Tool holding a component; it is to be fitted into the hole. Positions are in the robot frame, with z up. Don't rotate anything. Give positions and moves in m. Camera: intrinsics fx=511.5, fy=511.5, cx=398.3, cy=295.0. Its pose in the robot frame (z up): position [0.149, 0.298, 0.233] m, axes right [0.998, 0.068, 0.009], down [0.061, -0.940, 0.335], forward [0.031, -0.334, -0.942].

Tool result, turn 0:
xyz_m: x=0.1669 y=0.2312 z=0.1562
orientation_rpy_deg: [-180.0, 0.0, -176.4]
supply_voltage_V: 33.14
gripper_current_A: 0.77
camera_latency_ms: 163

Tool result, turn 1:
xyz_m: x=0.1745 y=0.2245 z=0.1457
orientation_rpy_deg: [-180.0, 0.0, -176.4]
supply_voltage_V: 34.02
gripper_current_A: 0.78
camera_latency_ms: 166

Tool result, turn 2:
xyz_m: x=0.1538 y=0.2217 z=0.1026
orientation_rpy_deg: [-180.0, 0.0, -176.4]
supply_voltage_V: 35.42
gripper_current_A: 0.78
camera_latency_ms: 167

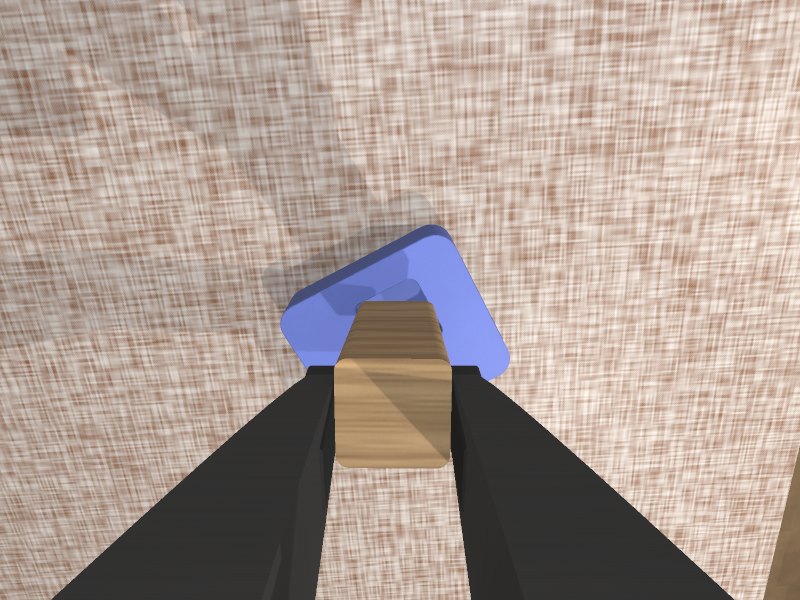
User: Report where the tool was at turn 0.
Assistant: x=0.1669 y=0.2312 z=0.1562
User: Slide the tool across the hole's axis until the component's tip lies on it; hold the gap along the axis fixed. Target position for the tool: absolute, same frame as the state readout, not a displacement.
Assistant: x=0.1552 y=0.2197 z=0.1026
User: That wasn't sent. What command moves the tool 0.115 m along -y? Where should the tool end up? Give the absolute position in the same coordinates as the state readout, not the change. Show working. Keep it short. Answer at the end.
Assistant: Now at x=0.1538 y=0.2217 z=0.1026
Move by x=0.0000 y=-0.1150 z=0.0000
x: 0.1538 + 0.0000 = 0.1538
y: 0.2217 - 0.1150 = 0.1067
z: 0.1026 + 0.0000 = 0.1026
=> x=0.1538 y=0.1067 z=0.1026
